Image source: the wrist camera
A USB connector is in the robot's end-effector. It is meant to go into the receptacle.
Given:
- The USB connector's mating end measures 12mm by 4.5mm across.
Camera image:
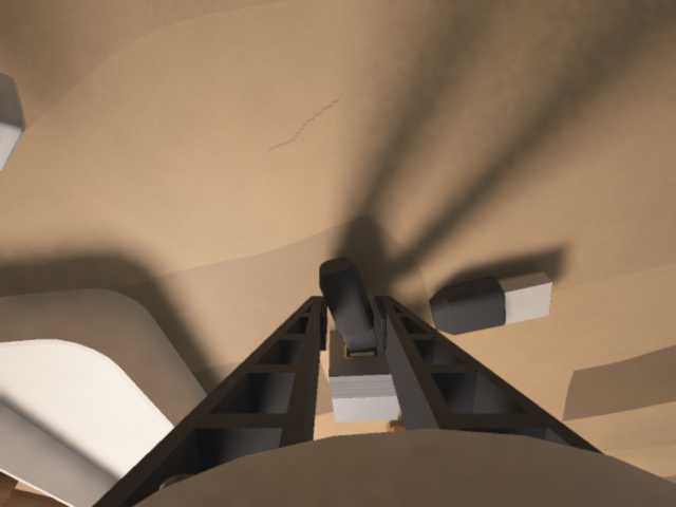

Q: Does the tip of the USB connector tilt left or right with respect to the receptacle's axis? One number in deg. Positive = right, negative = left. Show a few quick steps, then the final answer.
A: Tip at (363,344)
30 mm back along its center line: (343,290)
If it were straight, that would be at (361,288)
The difference has a component of 17.7 px left
At about 2.95 px/mm, that's 17.7 / 2.95 = 6.0 mm
Its back end leans asin(6.0 / 30) = 12° that way, so its tip points right
=> 12

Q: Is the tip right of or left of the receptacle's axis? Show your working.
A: Tip at (363,344), receptacle at (361,351)
Gap along the axis ≈ 4.8 mm
Pushed straight in, it lands at (363,351)
Its miss has a component of 1.7 px right
Scale that way ≈ 2.47 px/mm
Offset = 1.7 / 2.47 = 0.7 mm
=> Right

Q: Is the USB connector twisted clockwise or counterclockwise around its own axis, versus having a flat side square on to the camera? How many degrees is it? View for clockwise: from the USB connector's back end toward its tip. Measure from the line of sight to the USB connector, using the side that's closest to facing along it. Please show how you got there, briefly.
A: Across its tip, its midline runs from (348,347) to (378,341)
Square to the camera, that would run from (349,349) to (377,339)
So it's rolled about 12° clockwise
=> Clockwise, 12 deg

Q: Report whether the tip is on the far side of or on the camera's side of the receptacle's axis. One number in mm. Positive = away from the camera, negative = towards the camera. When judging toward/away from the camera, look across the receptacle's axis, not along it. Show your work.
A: Tip at (363,344), receptacle at (361,351)
Gap along the axis ≈ 4.8 mm
Pushed straight in, it lands at (363,351)
Its miss has a component of 0.9 px towards the camera
Scale that way ≈ 2.08 px/mm
Offset = 0.9 / 2.08 = 0.4 mm
=> -0.4

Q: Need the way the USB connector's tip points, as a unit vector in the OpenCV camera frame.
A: [0.27, 0.77, 0.57]
